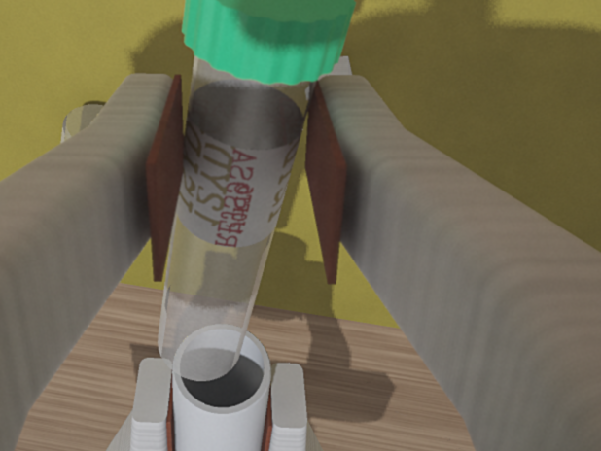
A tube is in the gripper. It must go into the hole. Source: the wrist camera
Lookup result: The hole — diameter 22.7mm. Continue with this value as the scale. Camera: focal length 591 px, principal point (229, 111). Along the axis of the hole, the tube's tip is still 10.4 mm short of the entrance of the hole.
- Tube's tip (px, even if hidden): (199, 343)
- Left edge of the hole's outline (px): (179, 365)
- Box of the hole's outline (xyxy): [179, 329, 264, 407]
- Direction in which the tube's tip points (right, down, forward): [-0.15, 0.80, 0.58]
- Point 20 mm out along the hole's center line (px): (224, 320)
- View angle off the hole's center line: 31.1°
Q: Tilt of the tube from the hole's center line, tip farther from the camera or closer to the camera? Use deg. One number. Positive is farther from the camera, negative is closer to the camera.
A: 0.3
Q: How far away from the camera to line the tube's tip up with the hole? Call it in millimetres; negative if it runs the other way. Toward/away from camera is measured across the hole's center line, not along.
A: 0.0
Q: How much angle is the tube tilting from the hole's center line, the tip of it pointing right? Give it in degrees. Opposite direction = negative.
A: -6.3
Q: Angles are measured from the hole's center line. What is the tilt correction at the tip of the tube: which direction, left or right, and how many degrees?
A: Right, 6.3°
